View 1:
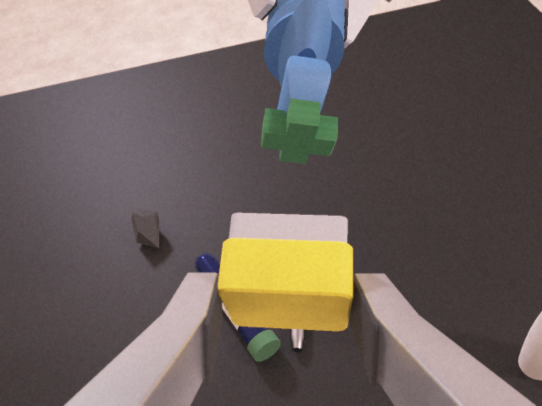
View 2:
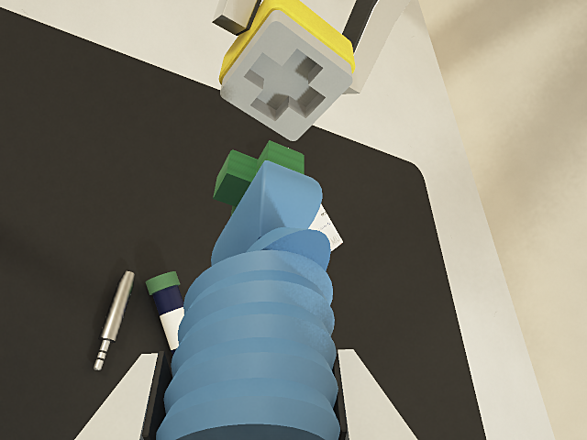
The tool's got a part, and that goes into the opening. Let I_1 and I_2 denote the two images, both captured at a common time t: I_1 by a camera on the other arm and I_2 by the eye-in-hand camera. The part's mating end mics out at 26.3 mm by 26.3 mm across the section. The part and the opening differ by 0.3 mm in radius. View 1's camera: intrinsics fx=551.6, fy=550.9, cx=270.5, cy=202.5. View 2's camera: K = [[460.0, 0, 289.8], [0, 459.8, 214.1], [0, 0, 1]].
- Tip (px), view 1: [298, 144]
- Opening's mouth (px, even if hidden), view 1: [291, 238]
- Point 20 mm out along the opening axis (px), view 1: [294, 183]
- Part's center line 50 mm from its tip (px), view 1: [304, 40]
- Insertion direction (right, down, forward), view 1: [-0.07, 0.89, -0.46]
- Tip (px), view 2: [266, 177]
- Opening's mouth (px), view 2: [285, 87]
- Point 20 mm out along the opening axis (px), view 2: [283, 121]
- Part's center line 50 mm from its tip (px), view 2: [254, 332]
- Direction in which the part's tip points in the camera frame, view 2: [0.02, -0.72, 0.69]
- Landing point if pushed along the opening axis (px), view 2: [273, 101]
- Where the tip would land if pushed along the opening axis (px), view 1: [292, 247]

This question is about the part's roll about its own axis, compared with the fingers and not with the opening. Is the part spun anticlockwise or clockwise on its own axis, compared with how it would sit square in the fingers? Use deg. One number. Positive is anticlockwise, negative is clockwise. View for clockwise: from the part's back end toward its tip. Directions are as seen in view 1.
-26

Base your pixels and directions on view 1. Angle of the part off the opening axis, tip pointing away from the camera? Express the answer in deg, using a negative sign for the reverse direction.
0

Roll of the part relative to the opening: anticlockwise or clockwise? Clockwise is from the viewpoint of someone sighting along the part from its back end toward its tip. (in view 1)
Anticlockwise

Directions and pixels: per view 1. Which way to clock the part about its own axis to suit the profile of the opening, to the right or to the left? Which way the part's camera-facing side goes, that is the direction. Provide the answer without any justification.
Left

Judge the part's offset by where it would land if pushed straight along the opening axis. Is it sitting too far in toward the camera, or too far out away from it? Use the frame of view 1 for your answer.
Too far out away from it

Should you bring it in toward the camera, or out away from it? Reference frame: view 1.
In toward the camera

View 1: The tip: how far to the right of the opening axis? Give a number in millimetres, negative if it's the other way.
0.5
